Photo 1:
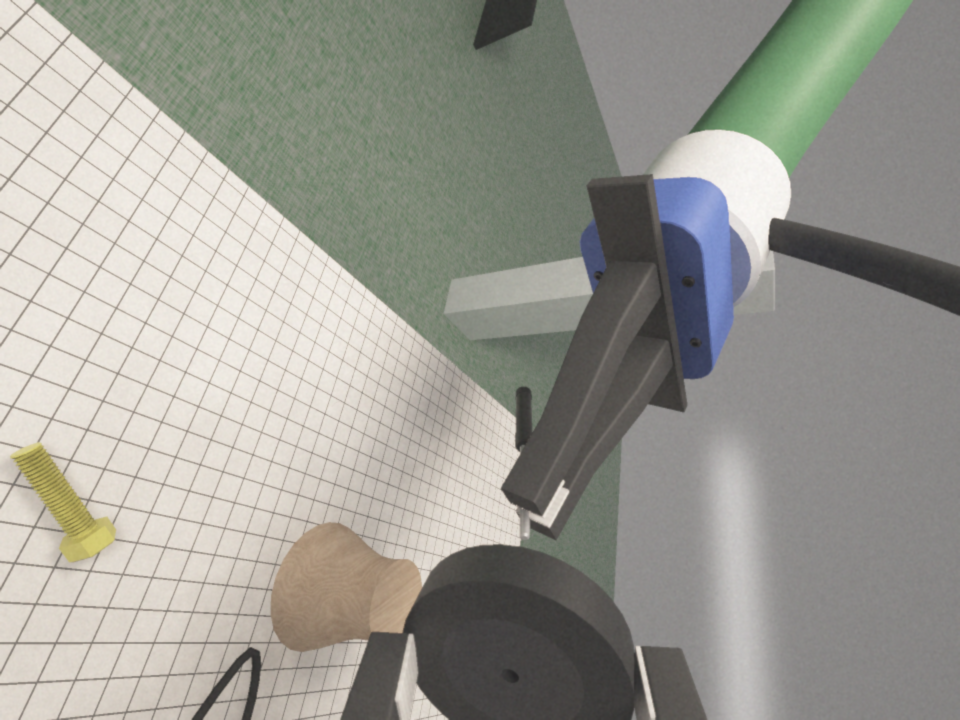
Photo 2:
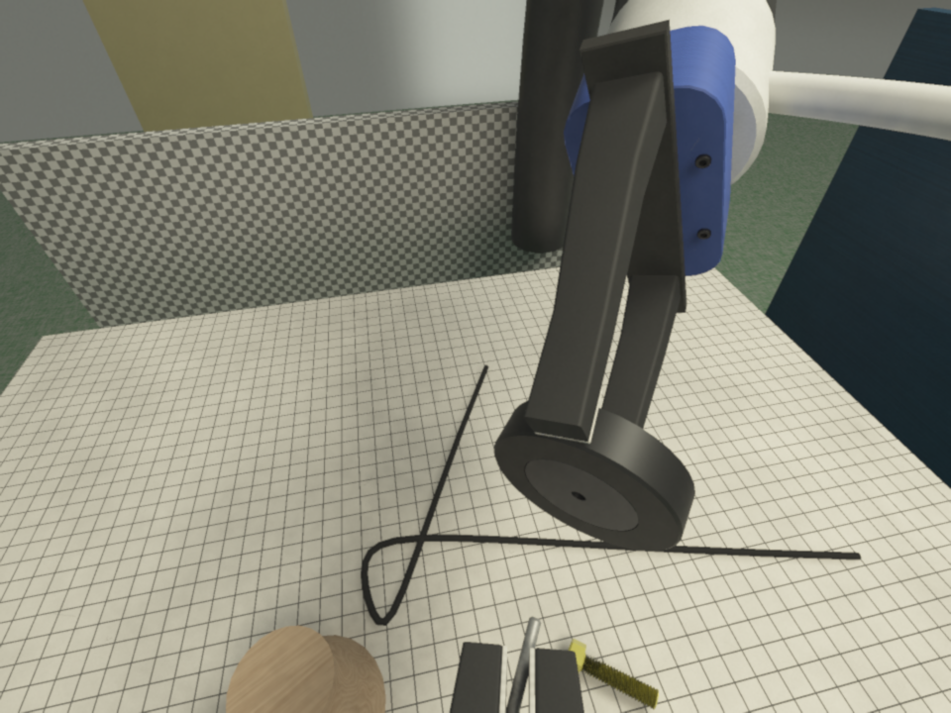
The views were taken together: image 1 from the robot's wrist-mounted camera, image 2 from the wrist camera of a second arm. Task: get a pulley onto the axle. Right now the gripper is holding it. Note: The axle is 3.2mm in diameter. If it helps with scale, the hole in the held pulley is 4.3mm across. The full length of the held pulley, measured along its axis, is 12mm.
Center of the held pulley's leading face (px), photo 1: (521, 630)
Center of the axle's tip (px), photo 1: (524, 538)
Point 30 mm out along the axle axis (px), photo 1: (525, 628)
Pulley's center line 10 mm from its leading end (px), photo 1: (512, 666)
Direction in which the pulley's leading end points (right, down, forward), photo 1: [0.29, -0.34, 0.89]
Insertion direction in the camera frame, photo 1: [0.08, -0.46, 0.88]
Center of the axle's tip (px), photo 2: (535, 617)
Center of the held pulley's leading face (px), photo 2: (578, 496)
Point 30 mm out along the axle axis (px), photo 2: (564, 501)
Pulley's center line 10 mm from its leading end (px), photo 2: (591, 466)
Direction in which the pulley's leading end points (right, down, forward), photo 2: [-0.50, 0.70, -0.50]
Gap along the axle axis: 32.7 mm
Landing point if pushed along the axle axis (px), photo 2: (548, 622)
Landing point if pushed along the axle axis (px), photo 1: (521, 530)
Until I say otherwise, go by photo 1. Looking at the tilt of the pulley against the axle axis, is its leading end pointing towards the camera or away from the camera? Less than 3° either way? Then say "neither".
Away
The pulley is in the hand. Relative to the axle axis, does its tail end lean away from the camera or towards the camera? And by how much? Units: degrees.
7.3° towards
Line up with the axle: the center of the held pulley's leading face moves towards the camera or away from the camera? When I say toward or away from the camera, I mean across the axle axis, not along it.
Away
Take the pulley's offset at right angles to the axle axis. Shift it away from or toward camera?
Away
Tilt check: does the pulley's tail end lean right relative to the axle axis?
No
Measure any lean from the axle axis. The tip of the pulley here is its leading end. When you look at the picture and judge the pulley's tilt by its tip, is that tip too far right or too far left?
The tip is too far right.
